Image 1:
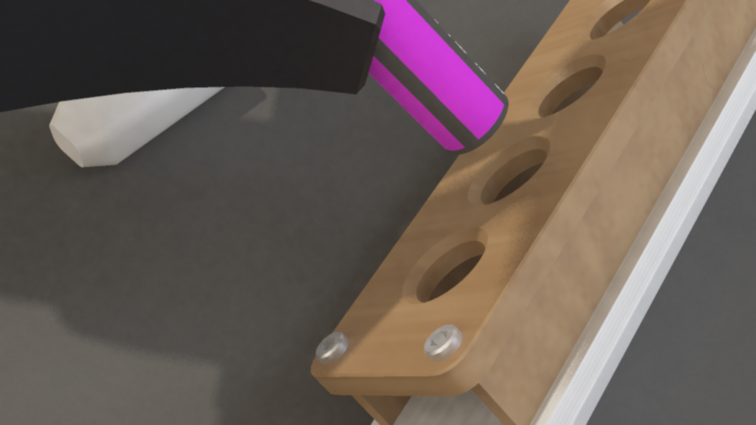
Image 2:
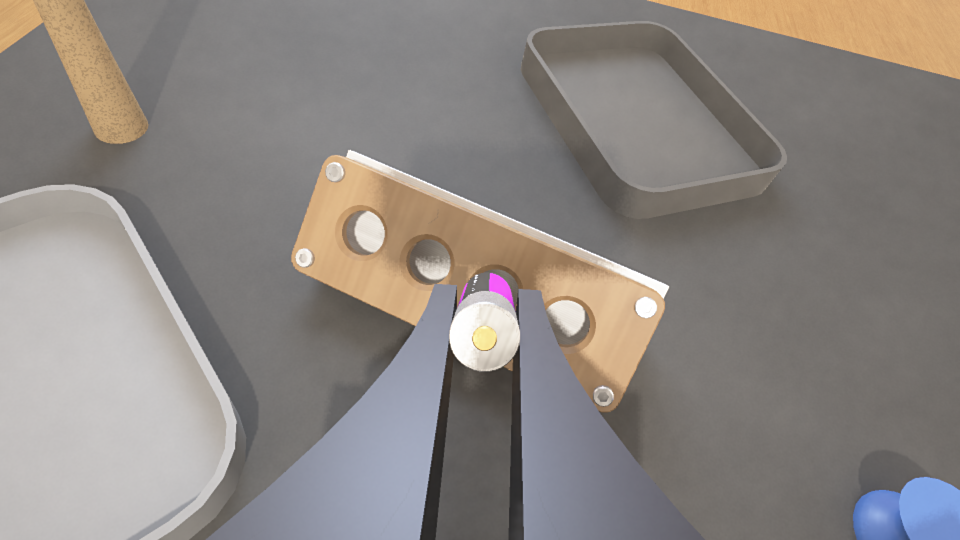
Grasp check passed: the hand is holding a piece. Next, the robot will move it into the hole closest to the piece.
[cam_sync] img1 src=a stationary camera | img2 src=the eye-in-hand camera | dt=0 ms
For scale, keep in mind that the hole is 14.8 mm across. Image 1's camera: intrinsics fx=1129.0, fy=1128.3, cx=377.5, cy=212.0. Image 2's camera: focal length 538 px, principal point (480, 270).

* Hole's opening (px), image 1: (508, 170)
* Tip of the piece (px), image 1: (477, 124)
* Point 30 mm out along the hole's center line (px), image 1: (408, 45)
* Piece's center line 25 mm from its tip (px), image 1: (386, 30)
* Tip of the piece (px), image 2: (487, 296)
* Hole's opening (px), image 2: (494, 293)
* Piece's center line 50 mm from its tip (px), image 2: (484, 337)
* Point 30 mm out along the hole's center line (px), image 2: (476, 310)
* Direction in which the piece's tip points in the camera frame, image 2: [0.02, -0.12, 0.99]
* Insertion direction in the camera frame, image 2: [0.19, -0.11, 0.98]
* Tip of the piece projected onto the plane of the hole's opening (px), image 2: (493, 291)
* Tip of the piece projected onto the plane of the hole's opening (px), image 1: (511, 167)
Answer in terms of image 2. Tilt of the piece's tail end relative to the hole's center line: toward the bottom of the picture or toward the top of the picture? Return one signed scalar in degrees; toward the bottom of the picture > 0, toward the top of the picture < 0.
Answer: 0
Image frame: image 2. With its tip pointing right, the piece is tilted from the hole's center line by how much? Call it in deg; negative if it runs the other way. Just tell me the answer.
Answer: -9
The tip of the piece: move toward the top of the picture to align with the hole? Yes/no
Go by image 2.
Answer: No
